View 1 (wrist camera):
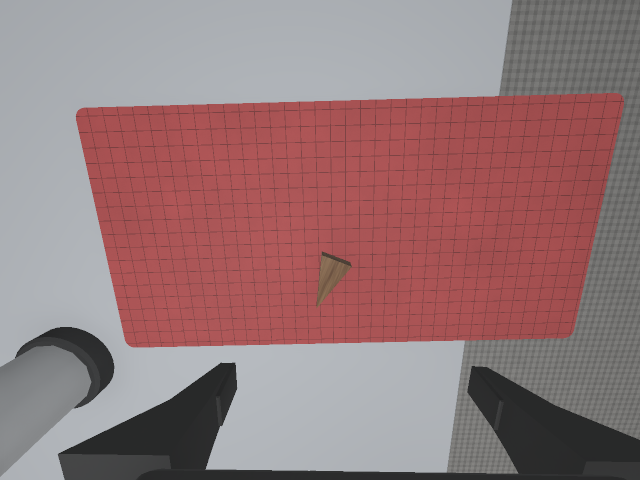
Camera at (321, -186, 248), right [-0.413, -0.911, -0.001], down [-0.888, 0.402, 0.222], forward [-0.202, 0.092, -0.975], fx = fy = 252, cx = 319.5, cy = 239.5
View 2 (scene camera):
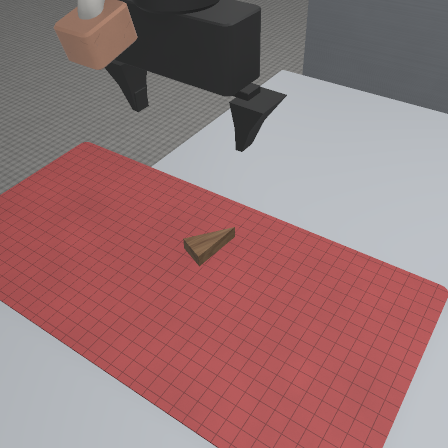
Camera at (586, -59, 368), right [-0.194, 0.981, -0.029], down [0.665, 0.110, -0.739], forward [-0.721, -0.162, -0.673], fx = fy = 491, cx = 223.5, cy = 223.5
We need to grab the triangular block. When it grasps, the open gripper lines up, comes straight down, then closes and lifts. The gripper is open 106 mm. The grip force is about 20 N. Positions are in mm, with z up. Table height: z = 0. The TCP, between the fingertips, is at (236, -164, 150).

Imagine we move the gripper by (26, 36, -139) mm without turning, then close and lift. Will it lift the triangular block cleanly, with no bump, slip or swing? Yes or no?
No

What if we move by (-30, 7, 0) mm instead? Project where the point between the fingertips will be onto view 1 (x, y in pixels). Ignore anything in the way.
(363, 431)

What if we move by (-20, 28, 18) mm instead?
(314, 470)

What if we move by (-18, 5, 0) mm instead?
(357, 410)

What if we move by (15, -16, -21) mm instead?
(365, 313)
